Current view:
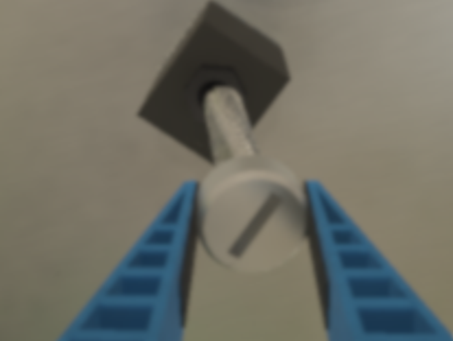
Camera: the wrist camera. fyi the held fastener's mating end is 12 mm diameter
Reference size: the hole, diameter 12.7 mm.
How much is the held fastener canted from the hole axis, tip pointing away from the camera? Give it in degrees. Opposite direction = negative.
1
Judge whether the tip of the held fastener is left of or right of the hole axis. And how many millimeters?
Right, 3.1 mm
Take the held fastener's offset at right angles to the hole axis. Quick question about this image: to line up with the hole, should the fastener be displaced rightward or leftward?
It should be displaced leftward.
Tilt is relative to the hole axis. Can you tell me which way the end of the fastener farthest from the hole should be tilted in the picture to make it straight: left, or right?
Left
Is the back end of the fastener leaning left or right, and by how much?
Right, 8°
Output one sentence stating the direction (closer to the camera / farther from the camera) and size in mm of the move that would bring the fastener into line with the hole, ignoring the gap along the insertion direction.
Move it 4.1 mm farther from the camera.
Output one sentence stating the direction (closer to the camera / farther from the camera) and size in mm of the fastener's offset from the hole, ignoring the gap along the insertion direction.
The fastener is 4.1 mm closer to the camera.
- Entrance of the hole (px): (214, 97)
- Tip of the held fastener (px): (222, 103)
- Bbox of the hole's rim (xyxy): [196, 80, 232, 113]
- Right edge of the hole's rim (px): (232, 99)
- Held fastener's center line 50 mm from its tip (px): (243, 182)
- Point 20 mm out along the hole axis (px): (210, 119)
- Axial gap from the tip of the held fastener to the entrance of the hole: 15.7 mm
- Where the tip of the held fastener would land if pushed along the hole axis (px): (224, 87)
